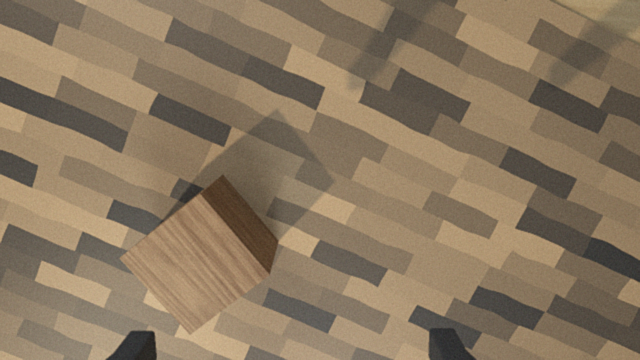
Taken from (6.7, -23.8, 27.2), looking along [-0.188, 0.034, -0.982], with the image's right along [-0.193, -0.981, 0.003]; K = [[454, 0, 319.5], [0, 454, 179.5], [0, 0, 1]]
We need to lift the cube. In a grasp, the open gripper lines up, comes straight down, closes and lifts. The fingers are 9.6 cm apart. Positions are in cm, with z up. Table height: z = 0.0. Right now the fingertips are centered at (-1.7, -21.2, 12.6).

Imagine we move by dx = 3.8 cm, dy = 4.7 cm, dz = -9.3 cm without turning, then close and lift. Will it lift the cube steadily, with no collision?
No

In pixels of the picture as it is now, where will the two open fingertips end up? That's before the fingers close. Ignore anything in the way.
(115, 203) and (292, 201)

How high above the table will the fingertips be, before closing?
3.3 cm
